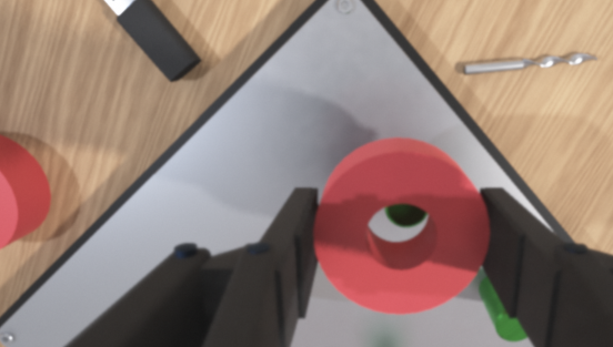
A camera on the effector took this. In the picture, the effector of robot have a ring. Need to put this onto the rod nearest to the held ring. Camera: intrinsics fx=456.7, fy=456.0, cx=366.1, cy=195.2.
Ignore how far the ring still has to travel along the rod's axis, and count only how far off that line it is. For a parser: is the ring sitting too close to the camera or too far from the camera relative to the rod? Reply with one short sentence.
It is too close to the camera.
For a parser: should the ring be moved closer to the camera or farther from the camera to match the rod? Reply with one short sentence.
It should be moved farther from the camera.
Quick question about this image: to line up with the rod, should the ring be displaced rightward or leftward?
It should be displaced rightward.
